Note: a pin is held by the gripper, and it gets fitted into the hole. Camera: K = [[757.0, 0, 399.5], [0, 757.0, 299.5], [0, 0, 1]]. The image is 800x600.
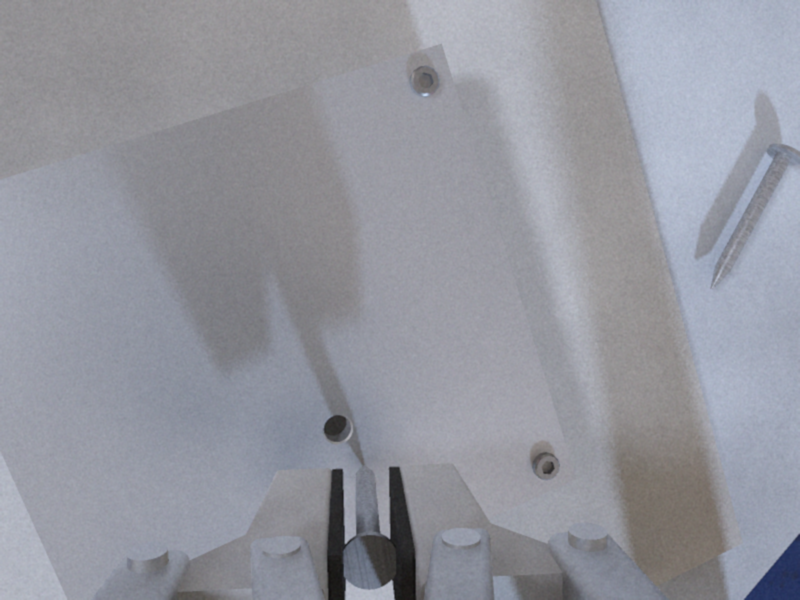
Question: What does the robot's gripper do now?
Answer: Swing the pin's back end 10.4° right and 2.7° toward the top of the picture, pivoting on its leading end. Shift the pin 0.005 m left and 0.007 m toward the top of the picture. Then slide it straight in.
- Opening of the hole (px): [337, 429]
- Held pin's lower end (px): [364, 466]
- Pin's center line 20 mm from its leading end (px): [366, 511]
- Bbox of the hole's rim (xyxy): [323, 415, 351, 442]
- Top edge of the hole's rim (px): [337, 415]
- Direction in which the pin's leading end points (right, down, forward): [-0.07, -0.14, 0.99]
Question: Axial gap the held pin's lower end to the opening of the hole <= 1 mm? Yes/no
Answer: Yes
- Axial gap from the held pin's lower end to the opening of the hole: 0.000 m
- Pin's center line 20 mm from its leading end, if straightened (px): [389, 504]
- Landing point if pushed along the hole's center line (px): [364, 466]
